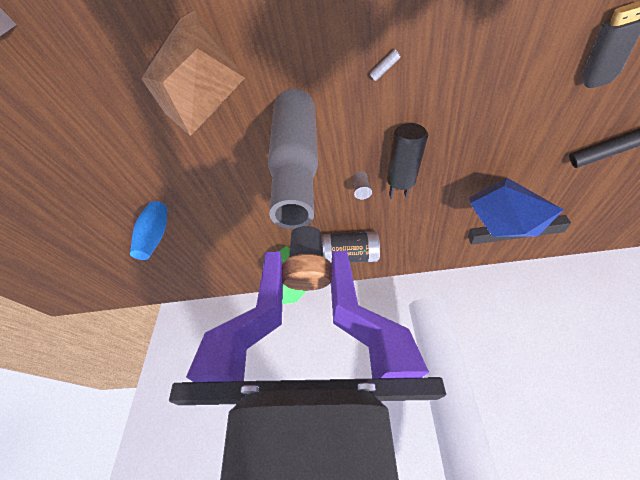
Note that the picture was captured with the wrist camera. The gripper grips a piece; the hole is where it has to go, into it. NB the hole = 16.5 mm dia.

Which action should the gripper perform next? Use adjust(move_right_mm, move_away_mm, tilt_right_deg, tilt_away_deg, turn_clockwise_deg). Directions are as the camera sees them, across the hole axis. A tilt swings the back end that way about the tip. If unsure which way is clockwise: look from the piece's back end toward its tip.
adjust(-6.9, -3.0, -1, -7, 0)
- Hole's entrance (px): (291, 215)
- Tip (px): (306, 233)
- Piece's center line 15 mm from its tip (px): (306, 262)
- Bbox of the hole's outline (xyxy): [275, 203, 308, 225]
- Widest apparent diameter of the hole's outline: 33 px
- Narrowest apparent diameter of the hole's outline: 21 px
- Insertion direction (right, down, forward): [-0.02, -0.80, 0.60]
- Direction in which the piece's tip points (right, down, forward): [-0.03, -0.87, 0.50]
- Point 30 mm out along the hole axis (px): (290, 268)
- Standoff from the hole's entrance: 9.1 mm
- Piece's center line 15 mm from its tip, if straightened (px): (306, 260)
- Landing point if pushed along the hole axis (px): (305, 219)
